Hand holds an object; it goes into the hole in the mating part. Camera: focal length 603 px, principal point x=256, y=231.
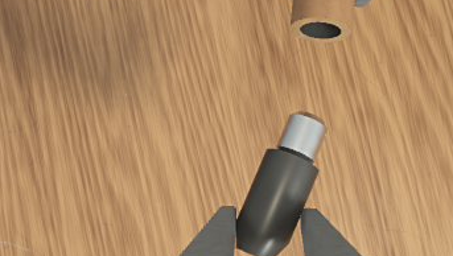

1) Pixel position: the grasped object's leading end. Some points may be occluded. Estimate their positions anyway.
x=310, y=117
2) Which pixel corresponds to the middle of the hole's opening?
x=320, y=30
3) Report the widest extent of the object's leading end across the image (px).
29 px
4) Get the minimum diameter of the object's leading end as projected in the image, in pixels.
8 px
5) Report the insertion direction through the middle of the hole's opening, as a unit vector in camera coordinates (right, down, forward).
[0.10, -0.99, 0.06]
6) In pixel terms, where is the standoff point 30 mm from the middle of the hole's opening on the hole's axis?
x=311, y=128
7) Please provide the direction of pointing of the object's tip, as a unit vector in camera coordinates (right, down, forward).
[0.39, -0.92, 0.07]
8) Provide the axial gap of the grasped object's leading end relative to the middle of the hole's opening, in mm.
27.0 mm
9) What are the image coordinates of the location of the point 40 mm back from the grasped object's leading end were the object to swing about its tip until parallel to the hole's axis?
x=297, y=251
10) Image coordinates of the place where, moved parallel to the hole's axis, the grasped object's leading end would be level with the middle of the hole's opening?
x=319, y=29
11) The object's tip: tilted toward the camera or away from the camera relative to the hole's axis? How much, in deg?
Away, 2.1°
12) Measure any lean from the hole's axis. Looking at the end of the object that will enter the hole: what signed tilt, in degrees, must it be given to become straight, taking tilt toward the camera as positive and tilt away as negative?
2.1°
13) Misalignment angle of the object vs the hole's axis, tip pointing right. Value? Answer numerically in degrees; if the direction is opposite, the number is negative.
16.8
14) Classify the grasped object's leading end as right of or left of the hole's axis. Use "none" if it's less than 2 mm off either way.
none
